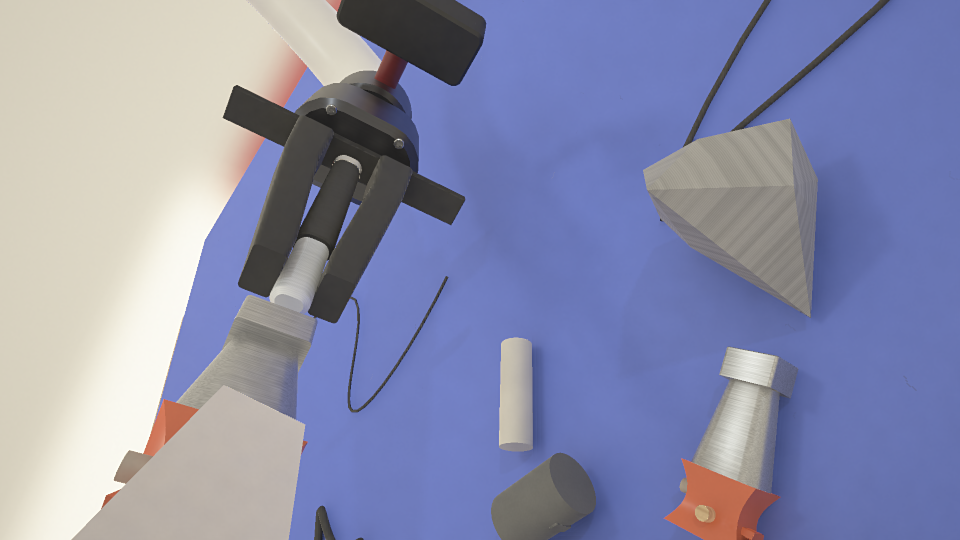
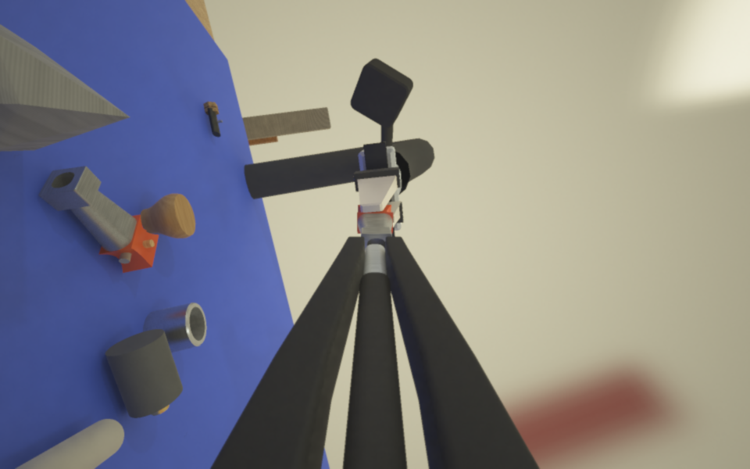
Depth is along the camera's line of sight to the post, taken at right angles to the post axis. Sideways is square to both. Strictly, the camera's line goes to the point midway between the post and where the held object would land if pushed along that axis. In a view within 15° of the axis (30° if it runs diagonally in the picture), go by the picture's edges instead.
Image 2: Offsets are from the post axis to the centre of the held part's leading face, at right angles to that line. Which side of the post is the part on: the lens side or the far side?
the far side
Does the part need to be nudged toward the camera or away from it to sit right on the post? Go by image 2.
Toward it
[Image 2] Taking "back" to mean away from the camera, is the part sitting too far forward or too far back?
too far back
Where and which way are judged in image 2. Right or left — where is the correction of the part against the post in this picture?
Left
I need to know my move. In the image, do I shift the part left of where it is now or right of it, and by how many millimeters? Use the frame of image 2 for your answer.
Left of it, 0.8 mm
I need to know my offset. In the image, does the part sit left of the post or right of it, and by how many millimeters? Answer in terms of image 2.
Right of it, 0.8 mm
